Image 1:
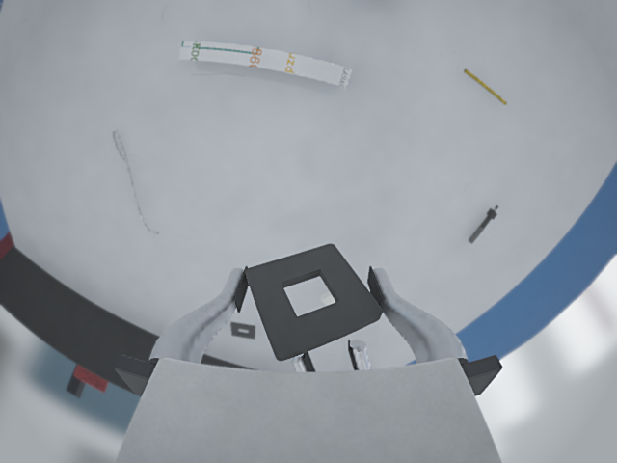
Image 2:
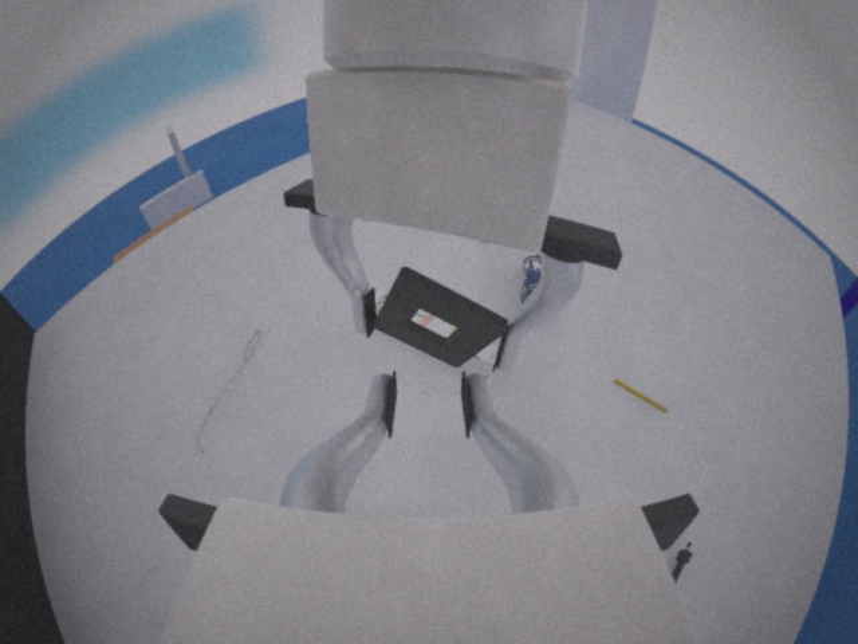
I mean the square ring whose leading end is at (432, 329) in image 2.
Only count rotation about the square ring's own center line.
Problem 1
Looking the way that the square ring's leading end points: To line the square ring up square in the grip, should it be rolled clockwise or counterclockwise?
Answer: Clockwise

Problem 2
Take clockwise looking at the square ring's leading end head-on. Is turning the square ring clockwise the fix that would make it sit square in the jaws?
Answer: No

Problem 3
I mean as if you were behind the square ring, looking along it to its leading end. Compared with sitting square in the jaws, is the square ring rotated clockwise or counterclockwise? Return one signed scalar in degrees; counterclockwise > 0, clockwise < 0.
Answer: 24

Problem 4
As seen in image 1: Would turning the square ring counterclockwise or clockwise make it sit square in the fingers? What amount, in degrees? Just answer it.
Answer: Clockwise, 24 degrees

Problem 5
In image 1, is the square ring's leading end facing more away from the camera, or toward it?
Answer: Away
